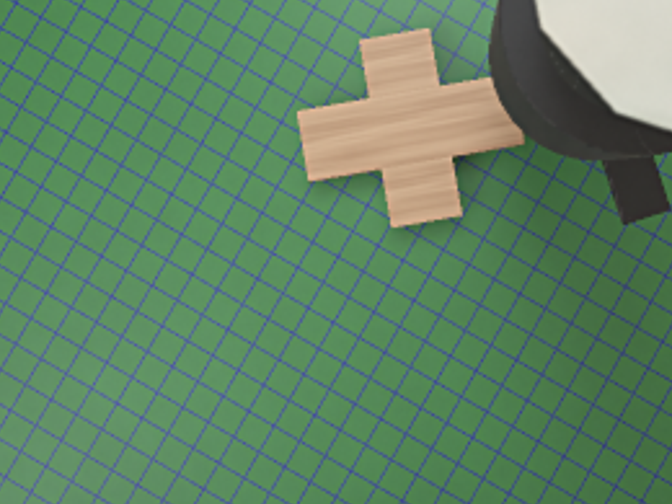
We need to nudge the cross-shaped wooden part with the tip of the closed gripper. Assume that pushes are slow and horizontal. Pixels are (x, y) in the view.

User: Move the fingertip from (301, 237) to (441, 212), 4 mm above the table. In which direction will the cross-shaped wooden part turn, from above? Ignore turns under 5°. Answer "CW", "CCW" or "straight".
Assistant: CCW
